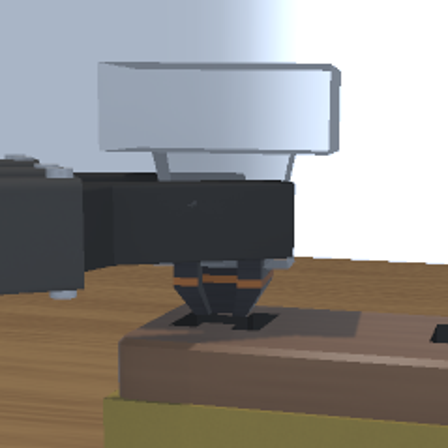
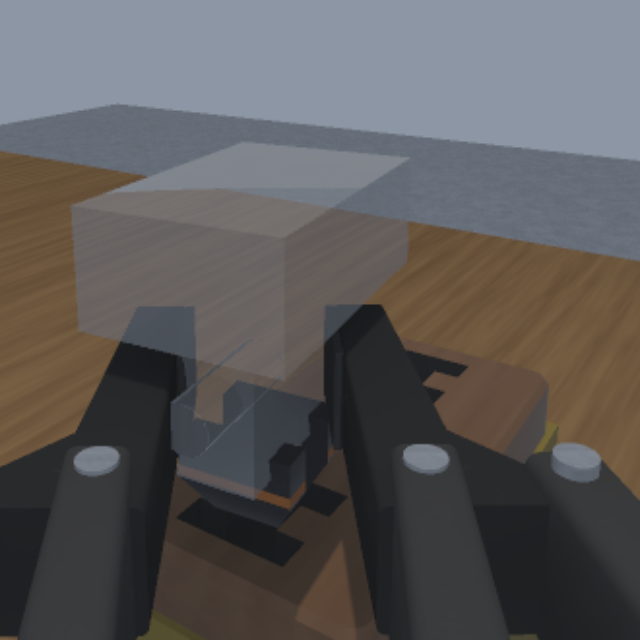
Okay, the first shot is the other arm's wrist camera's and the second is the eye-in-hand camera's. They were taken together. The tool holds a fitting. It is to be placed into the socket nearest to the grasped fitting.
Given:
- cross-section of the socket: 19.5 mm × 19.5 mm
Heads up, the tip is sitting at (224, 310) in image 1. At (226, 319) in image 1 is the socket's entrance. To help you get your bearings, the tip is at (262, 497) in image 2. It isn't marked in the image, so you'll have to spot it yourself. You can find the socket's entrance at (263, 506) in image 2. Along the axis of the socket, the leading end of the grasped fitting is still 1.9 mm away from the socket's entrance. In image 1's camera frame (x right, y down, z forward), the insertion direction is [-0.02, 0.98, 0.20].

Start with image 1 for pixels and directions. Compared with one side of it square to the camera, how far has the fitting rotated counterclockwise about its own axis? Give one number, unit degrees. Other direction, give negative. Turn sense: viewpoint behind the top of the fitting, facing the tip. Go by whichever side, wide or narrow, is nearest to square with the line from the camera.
-10

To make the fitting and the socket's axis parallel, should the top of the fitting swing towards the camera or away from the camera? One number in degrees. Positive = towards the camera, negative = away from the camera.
0

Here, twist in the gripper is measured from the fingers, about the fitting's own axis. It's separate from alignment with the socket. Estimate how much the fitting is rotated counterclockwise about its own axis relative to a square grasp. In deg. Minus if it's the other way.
-28

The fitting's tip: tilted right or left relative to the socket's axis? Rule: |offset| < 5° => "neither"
neither

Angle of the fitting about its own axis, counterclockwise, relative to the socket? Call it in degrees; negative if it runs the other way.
6

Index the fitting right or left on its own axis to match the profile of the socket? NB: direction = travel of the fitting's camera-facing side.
left

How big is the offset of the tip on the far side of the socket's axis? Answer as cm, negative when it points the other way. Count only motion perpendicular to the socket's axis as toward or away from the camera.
0.01

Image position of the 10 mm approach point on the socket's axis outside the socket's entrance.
(226, 273)

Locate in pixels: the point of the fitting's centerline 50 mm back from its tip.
(225, 71)

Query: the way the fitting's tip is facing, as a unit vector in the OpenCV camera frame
[-0.01, 0.98, 0.20]

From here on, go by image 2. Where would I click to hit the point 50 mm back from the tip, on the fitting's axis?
(259, 186)

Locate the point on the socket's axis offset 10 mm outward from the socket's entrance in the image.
(262, 449)

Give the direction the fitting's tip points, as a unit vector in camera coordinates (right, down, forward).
[0.01, 0.97, 0.23]

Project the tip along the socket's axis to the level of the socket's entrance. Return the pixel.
(262, 507)

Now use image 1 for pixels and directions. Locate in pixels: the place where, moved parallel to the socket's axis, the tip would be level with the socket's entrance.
(224, 319)
